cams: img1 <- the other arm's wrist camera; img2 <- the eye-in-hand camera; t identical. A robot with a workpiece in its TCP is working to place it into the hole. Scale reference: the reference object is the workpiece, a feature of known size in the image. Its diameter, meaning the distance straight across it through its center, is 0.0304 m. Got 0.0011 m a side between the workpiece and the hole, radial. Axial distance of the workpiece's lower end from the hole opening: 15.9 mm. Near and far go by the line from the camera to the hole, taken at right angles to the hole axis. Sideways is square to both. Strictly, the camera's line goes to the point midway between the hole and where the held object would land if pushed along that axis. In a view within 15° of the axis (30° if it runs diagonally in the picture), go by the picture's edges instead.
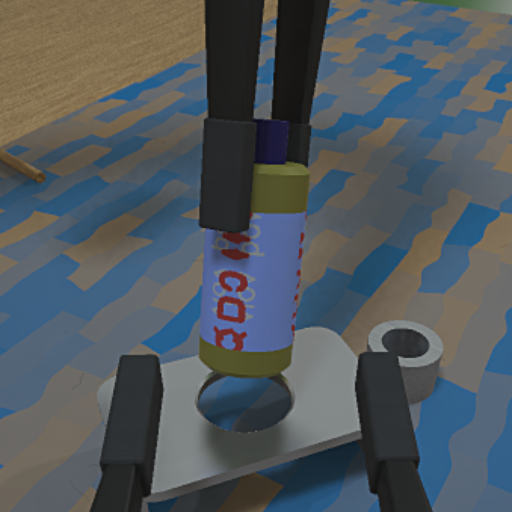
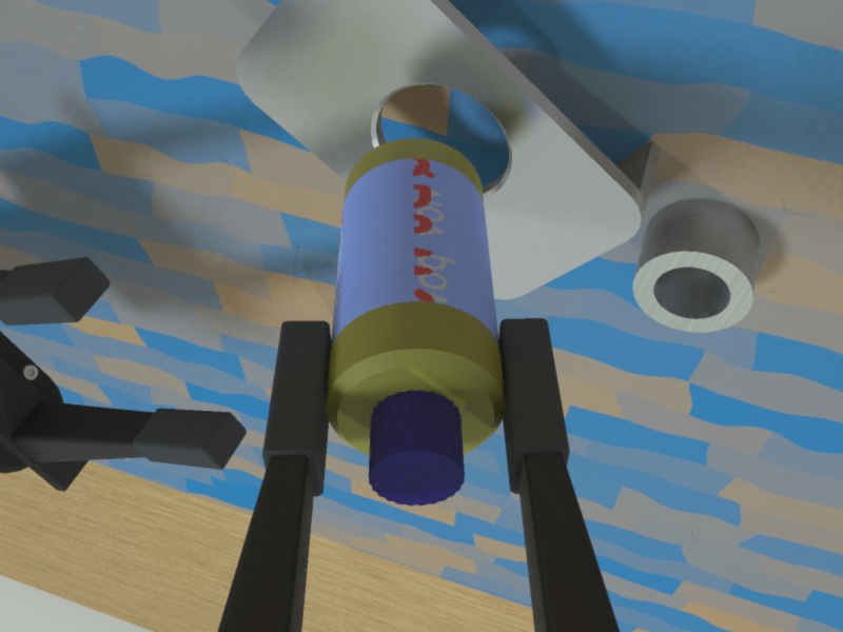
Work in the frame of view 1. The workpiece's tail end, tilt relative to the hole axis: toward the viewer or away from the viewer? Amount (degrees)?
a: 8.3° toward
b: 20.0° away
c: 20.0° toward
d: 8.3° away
b

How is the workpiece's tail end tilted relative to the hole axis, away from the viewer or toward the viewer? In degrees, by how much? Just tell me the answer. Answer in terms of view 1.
away, 20.0°

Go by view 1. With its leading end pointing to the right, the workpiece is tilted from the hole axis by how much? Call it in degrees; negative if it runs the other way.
-4.3

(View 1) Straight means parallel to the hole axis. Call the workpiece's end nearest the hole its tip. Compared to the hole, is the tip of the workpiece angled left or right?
Left.

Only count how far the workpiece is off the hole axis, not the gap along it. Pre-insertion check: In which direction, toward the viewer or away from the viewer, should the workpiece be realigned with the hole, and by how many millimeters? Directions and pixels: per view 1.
Away from the viewer, 1 mm
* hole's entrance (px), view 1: (244, 395)
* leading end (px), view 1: (244, 363)
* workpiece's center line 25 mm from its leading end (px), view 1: (250, 289)
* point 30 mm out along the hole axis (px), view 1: (244, 327)
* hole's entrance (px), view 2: (440, 147)
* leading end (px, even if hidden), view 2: (413, 191)
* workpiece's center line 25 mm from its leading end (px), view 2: (414, 265)
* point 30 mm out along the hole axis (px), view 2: (396, 233)
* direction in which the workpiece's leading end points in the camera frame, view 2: [-0.01, -0.70, 0.71]
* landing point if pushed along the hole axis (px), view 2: (435, 148)
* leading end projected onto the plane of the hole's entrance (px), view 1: (244, 398)
